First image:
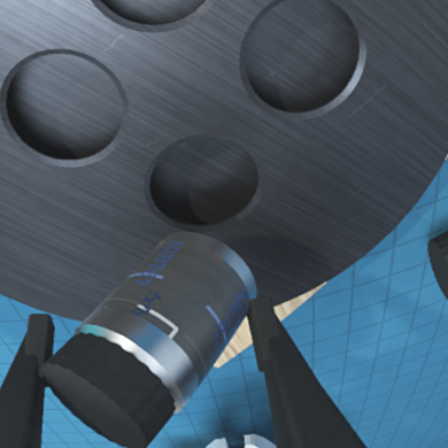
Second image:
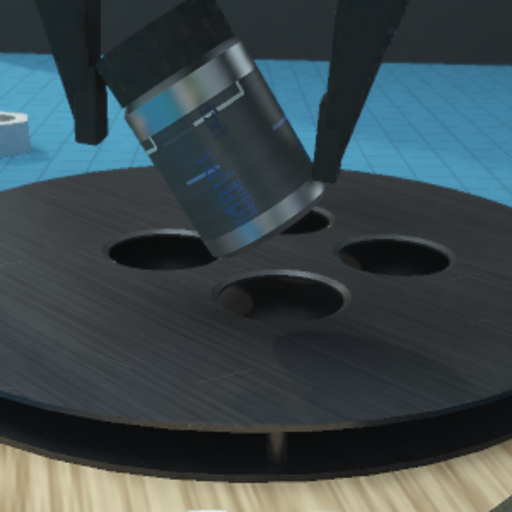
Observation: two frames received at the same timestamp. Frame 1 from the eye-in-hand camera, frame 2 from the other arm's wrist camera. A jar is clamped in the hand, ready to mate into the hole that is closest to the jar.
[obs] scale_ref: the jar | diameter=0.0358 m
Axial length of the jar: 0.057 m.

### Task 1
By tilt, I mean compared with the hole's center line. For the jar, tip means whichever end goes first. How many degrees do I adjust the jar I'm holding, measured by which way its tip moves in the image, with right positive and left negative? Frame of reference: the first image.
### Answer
-32.9°
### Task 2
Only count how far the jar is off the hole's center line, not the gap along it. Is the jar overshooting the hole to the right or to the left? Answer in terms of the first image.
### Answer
left
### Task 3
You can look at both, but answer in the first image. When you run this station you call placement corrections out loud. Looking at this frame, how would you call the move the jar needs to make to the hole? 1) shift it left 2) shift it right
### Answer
2
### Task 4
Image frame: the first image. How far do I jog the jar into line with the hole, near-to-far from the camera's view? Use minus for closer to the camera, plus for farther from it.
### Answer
-15.1 mm
